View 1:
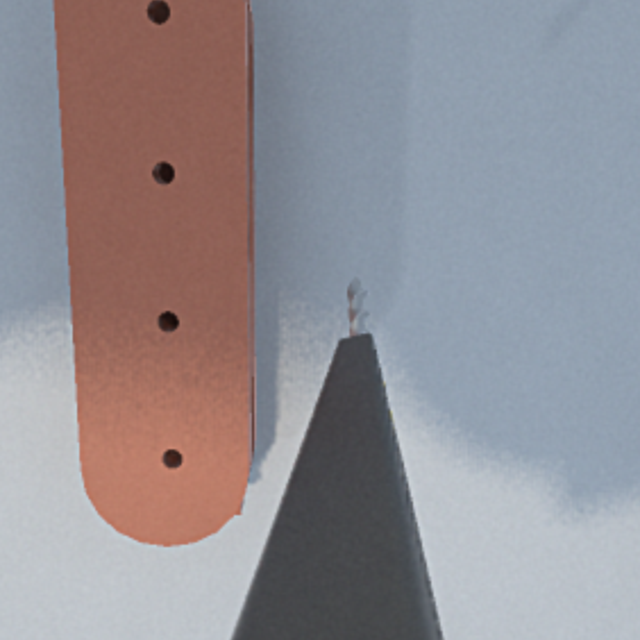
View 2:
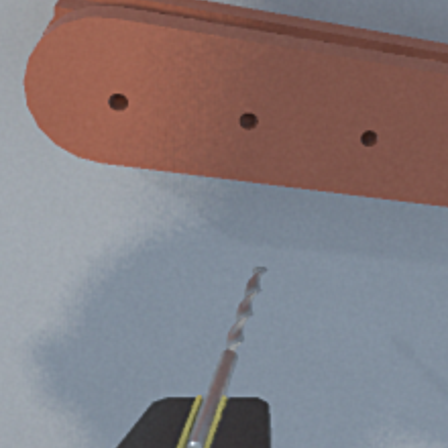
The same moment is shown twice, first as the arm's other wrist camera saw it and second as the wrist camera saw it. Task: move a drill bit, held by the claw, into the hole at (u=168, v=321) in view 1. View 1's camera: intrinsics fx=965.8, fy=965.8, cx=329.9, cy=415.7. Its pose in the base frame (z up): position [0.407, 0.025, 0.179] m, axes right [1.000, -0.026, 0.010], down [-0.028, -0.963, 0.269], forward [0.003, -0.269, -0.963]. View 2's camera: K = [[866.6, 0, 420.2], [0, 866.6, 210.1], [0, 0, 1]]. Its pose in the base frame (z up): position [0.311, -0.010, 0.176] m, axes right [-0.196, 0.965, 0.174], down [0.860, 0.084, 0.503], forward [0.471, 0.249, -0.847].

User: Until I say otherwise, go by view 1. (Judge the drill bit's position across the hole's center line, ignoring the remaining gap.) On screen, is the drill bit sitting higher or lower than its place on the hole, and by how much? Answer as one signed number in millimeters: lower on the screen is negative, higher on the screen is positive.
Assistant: +6 mm
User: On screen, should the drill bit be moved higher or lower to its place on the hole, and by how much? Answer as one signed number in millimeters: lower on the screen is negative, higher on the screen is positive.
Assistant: -6 mm
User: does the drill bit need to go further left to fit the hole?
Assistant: yes
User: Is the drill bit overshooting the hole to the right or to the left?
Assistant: right
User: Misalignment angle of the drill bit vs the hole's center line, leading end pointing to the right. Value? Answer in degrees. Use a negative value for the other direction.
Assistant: 1
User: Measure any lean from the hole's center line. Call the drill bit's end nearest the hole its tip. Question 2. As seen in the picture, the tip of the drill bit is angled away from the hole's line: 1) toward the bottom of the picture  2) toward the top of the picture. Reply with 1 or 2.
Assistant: 2
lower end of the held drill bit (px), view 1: (357,286)
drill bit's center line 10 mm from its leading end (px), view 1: (359,309)
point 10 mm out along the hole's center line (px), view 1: (158,333)
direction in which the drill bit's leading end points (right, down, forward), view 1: [0.00, -0.46, 0.89]
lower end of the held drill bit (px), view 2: (260,269)
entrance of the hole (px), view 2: (248,121)
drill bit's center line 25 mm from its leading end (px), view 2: (234,341)
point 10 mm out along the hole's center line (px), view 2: (249,144)
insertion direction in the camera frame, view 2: [-0.17, -0.50, 0.85]
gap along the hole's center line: 4 mm
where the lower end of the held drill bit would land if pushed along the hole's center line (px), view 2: (260,258)
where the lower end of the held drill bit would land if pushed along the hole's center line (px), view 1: (356,283)
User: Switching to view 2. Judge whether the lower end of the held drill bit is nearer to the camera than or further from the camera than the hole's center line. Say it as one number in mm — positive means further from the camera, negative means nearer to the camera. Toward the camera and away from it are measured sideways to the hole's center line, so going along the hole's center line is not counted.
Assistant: 32
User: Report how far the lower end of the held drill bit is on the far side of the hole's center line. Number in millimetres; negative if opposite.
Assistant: 32
